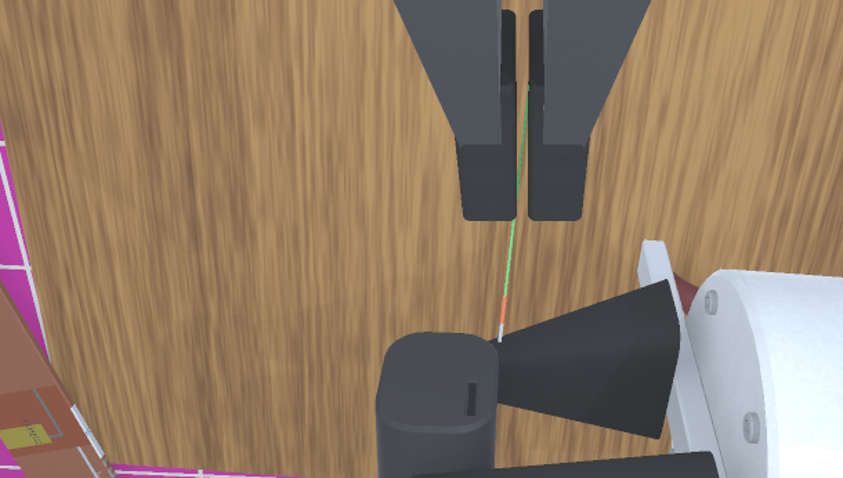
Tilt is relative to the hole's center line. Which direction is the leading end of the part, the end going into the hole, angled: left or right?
left
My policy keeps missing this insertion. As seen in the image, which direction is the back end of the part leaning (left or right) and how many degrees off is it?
Right, 3 degrees
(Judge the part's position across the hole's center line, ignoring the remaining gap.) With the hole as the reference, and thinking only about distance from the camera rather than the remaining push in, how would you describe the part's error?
Further from the camera than the target
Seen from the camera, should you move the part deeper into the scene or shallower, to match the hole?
Shallower
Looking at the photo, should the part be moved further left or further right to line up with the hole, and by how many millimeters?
Further left, 5 mm
